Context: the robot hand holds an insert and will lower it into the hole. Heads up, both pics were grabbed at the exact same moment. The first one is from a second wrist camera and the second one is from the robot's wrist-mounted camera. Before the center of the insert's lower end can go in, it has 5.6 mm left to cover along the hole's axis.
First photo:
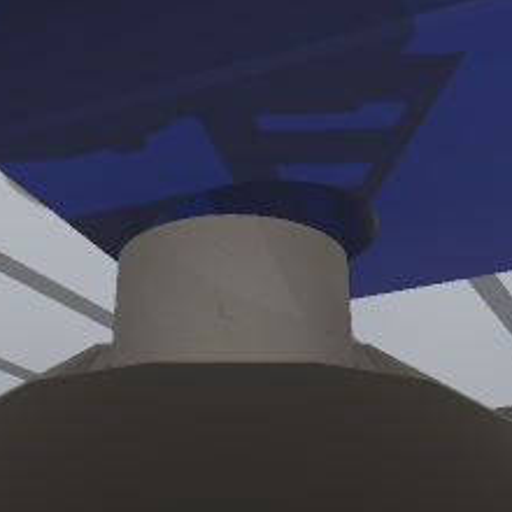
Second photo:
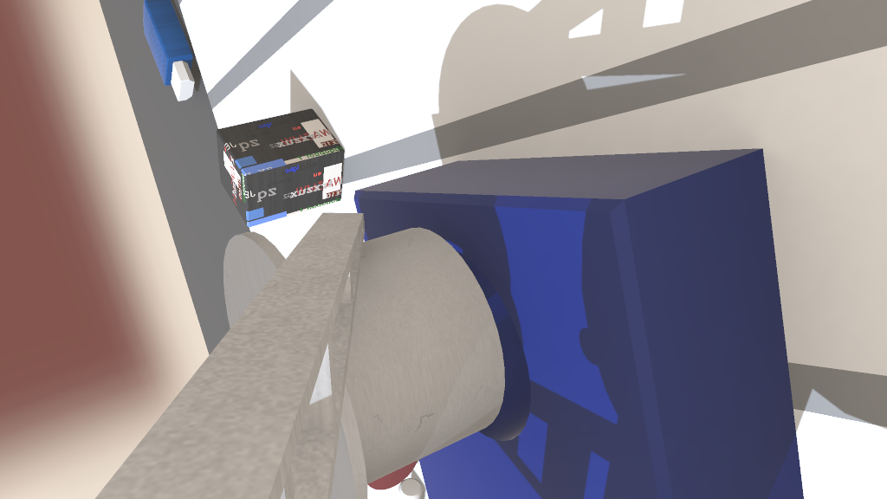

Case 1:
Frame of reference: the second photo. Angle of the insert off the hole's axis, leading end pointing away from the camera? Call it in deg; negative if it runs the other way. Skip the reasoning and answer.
1.4
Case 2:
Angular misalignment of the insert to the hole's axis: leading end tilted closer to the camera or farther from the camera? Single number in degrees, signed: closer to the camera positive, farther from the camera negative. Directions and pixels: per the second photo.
-1.4
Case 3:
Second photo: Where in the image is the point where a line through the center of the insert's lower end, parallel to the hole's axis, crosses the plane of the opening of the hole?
(464, 319)
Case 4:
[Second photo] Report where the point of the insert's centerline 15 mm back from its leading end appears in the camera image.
(370, 355)
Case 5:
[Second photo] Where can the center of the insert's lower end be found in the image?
(440, 329)
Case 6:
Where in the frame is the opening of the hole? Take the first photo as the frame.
(264, 235)
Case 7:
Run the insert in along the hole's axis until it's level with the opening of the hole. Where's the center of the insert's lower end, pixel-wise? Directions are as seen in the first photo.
(231, 237)
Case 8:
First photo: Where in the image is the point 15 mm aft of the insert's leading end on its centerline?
(232, 350)
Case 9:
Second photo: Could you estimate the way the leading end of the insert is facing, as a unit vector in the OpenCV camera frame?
[0.83, -0.26, 0.49]
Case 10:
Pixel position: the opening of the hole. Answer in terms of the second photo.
(464, 343)
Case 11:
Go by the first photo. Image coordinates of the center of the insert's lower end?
(232, 266)
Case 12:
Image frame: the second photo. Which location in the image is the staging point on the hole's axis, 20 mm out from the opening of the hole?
(375, 382)
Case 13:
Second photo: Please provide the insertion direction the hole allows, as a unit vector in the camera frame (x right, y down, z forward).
[0.83, -0.30, 0.47]
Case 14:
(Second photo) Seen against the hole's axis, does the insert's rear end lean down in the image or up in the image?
Up
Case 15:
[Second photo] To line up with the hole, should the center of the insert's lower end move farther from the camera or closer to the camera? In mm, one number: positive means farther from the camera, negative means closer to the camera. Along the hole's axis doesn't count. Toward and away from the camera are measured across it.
4
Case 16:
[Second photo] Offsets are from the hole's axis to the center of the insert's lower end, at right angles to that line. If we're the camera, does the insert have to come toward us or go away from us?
away from us
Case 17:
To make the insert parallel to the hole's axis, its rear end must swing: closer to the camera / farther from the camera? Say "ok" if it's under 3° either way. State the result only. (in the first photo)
ok
